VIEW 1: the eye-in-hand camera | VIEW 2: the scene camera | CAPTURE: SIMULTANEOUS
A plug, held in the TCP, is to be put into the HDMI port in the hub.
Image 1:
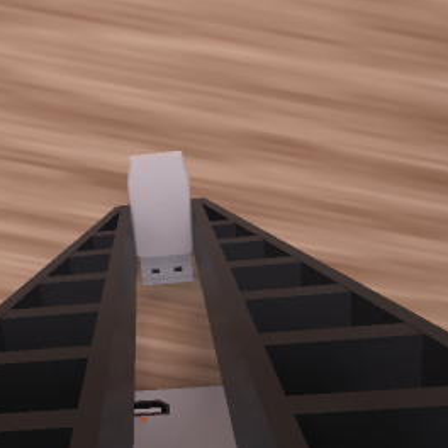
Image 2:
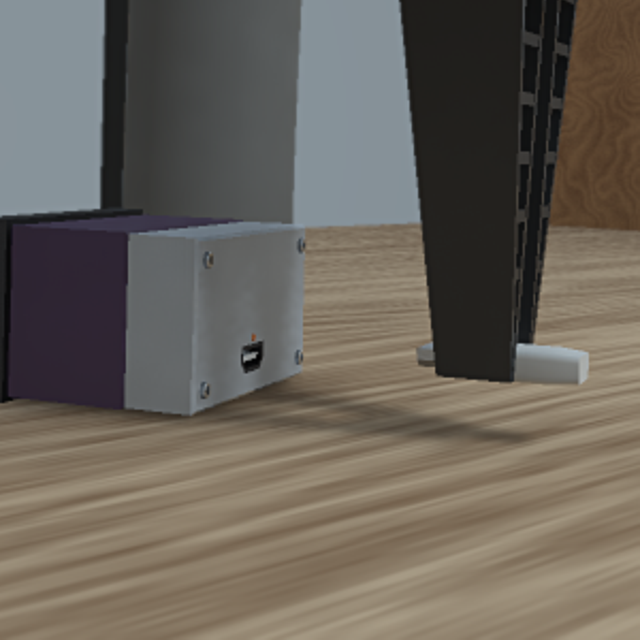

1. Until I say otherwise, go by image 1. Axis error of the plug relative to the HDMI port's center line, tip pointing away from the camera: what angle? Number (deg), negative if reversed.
0

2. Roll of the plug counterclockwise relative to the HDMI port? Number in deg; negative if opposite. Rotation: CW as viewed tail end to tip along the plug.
0

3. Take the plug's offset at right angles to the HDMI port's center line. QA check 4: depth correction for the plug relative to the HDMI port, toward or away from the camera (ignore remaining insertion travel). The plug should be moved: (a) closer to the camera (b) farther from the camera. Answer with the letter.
b

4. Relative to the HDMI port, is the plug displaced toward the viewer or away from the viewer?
Toward the viewer

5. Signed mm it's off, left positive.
-12 mm

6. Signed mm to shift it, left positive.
12 mm

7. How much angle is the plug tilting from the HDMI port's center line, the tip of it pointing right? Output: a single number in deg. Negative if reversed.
0
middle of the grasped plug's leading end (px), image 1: (167, 280)
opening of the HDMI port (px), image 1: (143, 408)
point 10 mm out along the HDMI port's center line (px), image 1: (140, 381)
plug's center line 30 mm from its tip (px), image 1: (157, 178)
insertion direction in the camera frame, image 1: [0.12, 0.96, 0.26]
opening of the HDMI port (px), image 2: (252, 357)
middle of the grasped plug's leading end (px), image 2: (423, 354)
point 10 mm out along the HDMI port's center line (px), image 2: (289, 360)
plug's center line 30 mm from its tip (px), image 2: (555, 365)
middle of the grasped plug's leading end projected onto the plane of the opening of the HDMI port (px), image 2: (237, 337)
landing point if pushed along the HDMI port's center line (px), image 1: (181, 419)

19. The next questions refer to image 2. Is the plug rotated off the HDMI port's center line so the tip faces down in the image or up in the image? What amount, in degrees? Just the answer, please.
0°
